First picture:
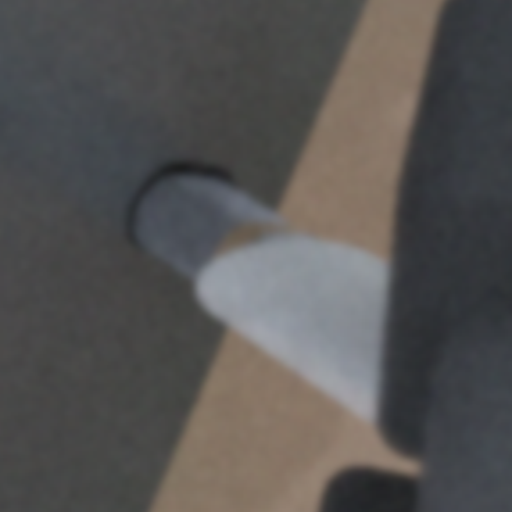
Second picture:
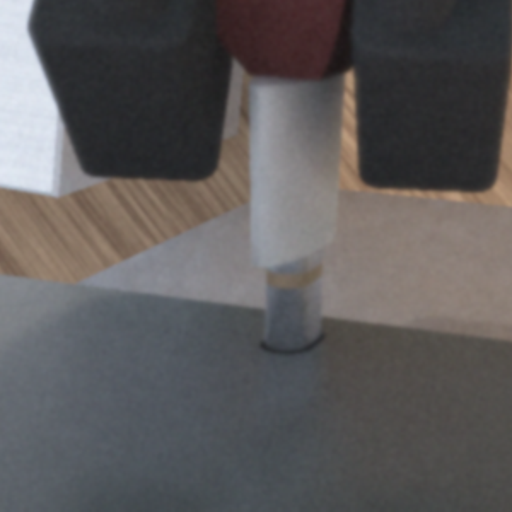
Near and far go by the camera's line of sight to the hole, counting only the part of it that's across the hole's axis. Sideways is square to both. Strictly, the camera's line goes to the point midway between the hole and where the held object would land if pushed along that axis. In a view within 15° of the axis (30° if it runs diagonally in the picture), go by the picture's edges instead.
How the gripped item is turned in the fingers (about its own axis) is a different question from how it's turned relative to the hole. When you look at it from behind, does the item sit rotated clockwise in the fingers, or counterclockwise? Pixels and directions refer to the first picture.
clockwise
